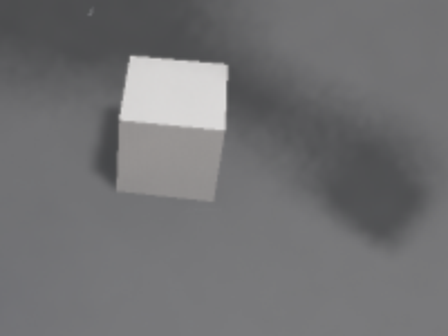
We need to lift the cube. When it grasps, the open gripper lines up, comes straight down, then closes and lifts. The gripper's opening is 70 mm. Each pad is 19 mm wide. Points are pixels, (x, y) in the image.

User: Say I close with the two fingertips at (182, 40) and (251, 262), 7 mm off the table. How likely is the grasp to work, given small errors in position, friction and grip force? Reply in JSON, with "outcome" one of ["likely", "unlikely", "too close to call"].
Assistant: {"outcome": "likely"}
